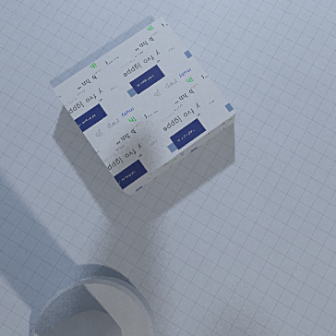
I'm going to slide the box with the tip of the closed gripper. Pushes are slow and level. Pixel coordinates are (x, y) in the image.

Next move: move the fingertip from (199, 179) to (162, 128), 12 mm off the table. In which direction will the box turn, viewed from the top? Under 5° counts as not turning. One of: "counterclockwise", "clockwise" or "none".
none
